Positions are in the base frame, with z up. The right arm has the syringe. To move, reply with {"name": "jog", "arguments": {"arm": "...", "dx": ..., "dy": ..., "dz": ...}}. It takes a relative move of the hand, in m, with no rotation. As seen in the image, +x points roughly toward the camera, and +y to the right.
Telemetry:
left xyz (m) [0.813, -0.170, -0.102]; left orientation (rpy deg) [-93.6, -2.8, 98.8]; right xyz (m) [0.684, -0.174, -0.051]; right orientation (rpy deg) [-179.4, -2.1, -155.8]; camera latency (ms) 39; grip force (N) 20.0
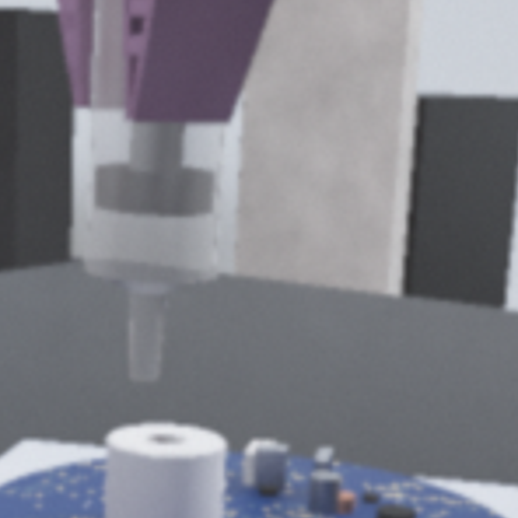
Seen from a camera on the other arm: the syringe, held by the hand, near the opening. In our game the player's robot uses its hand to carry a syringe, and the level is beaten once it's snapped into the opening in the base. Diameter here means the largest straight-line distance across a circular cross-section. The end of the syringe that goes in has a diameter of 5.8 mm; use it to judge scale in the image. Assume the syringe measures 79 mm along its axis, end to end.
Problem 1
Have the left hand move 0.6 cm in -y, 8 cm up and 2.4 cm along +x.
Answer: {"name": "jog", "arguments": {"arm": "left", "dx": 0.024, "dy": -0.006, "dz": 0.080}}
